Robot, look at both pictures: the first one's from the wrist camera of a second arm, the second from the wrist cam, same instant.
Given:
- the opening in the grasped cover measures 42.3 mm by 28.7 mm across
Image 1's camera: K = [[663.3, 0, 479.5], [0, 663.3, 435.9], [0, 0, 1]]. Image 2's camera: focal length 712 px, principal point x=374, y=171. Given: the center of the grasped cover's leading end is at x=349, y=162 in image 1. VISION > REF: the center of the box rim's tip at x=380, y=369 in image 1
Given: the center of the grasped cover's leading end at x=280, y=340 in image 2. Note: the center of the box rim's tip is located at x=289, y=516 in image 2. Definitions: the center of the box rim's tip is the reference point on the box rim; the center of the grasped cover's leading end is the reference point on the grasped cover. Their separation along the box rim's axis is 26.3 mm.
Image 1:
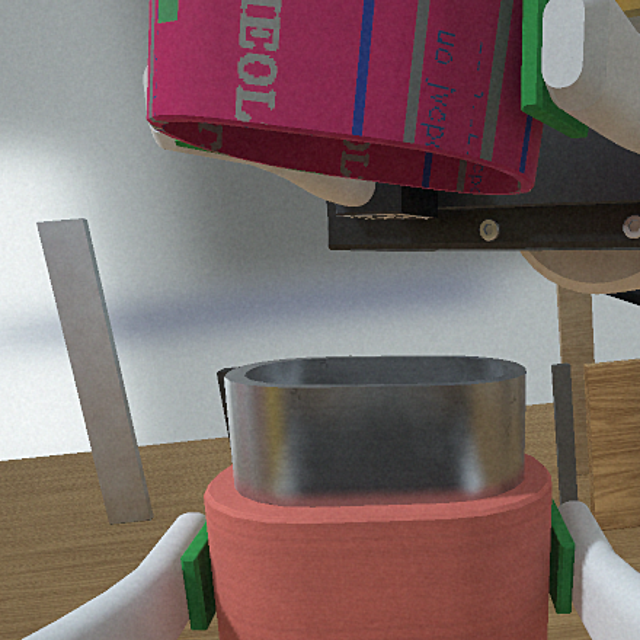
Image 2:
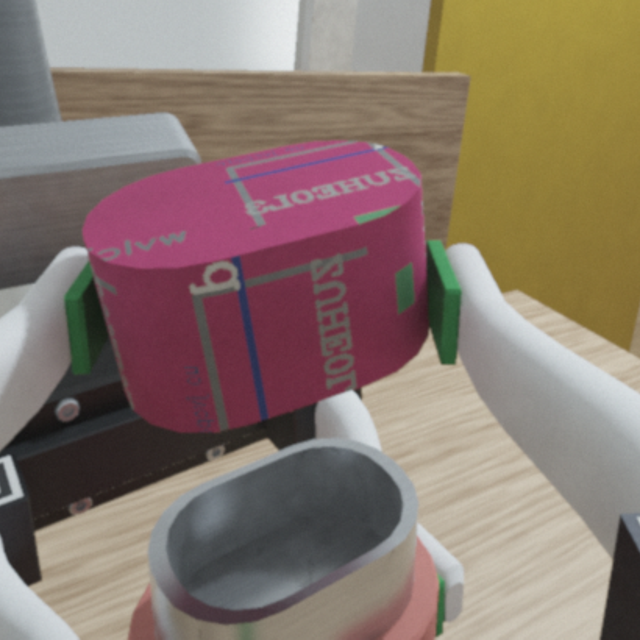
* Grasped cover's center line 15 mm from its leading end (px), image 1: x=361, y=25
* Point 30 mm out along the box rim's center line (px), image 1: x=371, y=139
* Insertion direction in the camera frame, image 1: [0.00, 0.97, 0.25]
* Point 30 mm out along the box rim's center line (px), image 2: x=287, y=343
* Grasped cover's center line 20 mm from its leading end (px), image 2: x=261, y=221
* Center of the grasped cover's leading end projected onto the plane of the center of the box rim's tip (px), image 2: x=283, y=483
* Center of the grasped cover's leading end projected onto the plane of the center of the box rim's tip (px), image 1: x=358, y=377
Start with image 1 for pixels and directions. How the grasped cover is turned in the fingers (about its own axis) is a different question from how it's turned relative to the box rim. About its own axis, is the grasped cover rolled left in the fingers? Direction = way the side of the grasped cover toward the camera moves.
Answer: No
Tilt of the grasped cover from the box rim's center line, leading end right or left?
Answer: Left
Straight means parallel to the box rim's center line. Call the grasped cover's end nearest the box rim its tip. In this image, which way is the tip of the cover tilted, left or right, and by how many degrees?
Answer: Left, 8 degrees
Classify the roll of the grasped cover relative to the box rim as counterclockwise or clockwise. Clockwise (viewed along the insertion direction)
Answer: Clockwise
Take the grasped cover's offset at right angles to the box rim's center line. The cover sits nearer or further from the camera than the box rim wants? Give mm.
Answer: Nearer, 6.4 mm.
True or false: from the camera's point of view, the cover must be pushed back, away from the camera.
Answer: True
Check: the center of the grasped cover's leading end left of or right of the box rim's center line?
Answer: Left
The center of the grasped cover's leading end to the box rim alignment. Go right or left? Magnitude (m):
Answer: Right, 0.0029 m
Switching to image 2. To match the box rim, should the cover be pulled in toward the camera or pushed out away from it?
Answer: Pulled in
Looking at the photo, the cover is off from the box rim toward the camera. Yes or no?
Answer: No
